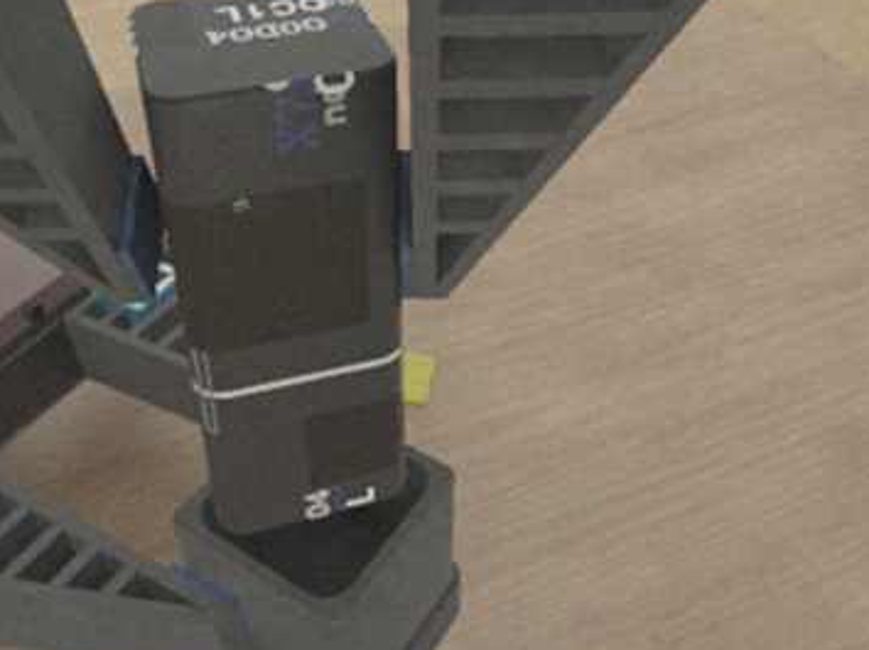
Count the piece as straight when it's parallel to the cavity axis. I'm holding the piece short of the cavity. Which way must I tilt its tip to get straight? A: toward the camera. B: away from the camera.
B
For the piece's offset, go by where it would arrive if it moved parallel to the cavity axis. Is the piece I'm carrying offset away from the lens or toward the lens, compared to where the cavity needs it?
It's offset away from the lens.
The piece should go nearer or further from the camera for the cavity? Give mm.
Nearer, 1.1 mm.
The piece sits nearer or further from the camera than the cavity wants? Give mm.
Further, 1.1 mm.
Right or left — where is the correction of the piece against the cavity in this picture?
Right
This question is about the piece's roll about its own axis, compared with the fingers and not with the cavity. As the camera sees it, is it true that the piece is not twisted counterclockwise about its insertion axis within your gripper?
No
